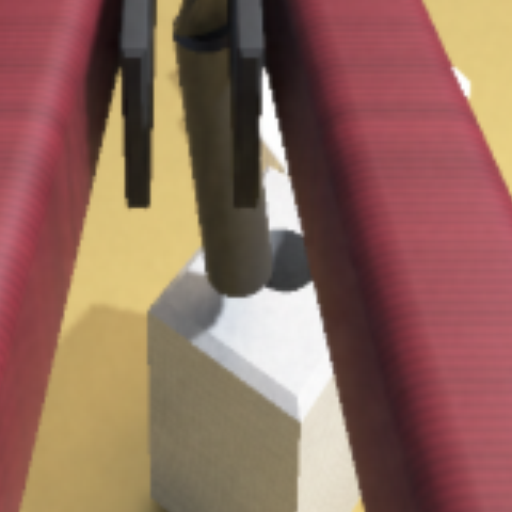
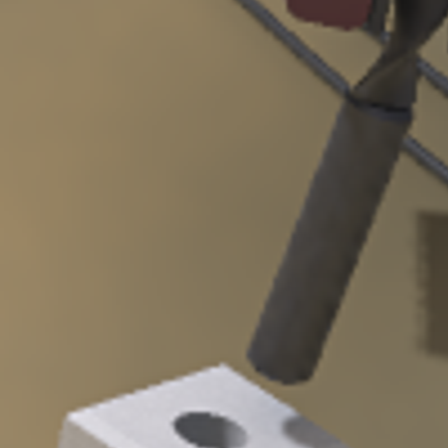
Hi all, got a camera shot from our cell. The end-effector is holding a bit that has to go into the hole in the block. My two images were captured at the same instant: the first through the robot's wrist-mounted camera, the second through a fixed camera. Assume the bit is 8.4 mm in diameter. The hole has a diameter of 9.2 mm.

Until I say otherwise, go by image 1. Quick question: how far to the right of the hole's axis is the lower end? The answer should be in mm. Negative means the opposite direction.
-5.4
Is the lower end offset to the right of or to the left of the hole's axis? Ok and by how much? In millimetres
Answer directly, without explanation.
Left, 5.4 mm
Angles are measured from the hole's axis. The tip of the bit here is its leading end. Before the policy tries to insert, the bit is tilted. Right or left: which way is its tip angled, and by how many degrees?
Right, 6 degrees
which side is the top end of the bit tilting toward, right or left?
left
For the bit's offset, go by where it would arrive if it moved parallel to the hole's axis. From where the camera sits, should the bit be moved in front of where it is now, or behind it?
behind
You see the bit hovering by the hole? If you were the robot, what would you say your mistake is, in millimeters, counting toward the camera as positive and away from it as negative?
+7.5 mm
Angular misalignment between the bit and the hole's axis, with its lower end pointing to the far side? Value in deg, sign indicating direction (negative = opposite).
0
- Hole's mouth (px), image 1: (283, 259)
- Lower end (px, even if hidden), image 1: (240, 271)
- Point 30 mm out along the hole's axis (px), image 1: (289, 80)
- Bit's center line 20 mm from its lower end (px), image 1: (224, 147)
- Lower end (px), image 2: (277, 369)
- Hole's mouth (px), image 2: (210, 431)
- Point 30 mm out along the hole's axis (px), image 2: (263, 216)
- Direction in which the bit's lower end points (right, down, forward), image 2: [-0.20, 0.85, 0.49]
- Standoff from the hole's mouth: 6.8 mm
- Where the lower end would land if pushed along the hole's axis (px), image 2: (265, 416)
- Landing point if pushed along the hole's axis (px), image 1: (239, 310)
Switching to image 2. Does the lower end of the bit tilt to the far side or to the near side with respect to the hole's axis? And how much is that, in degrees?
0 degrees
